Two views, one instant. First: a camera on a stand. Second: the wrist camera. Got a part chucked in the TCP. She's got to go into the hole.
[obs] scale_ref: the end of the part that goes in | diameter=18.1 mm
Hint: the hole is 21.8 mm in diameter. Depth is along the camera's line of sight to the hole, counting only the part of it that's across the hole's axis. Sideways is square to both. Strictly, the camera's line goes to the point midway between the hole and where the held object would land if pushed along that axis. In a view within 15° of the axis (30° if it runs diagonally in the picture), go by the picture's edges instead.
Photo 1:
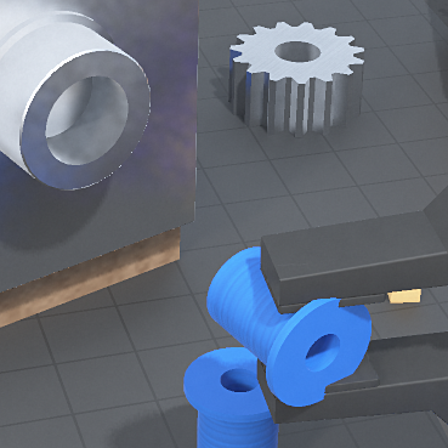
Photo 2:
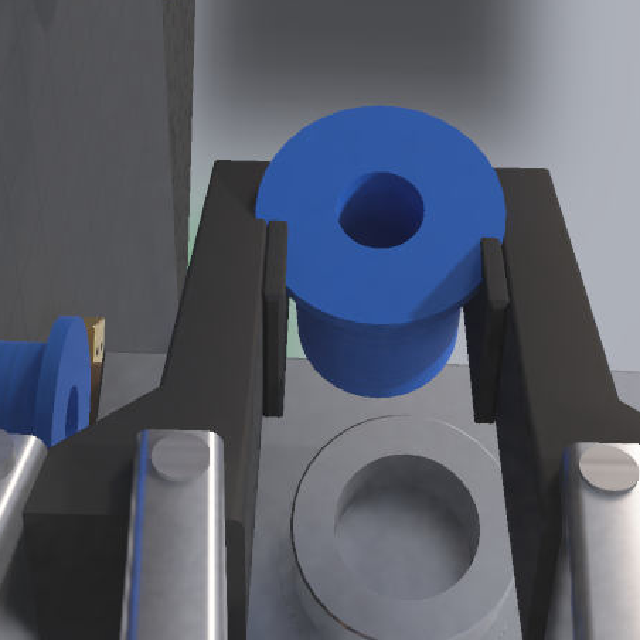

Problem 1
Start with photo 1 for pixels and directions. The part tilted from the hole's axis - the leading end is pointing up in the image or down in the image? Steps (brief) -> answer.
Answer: Leading end at (243, 285)
20 mm back along its center line: (304, 337)
If it were straight, that would be at (305, 333)
The difference has a component of 3.3 px down in the image
At about 5.15 px/mm, that's 3.3 / 5.15 = 0.6 mm
Its rear end leans asin(0.6 / 20) = 2° that way, so its leading end points up in the image
Answer: Up

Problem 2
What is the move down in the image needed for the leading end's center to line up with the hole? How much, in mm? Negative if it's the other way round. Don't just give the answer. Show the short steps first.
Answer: Leading end at (243, 285), hole at (87, 121)
Gap along the axis ≈ 63.6 mm
Pushed straight in, it lands at (73, 153)
Its miss has a component of 34.8 px down in the image
Scale that way ≈ 4.46 px/mm
Offset = 34.8 / 4.46 = 7.8 mm
Answer: -7.8
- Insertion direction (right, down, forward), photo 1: [-0.62, -0.44, 0.65]
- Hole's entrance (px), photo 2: (406, 525)
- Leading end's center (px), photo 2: (377, 322)
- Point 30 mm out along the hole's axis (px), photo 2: (421, 458)
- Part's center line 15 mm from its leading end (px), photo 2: (379, 260)
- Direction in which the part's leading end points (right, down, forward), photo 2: [0.03, 0.56, 0.83]
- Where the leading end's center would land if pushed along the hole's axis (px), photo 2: (358, 497)
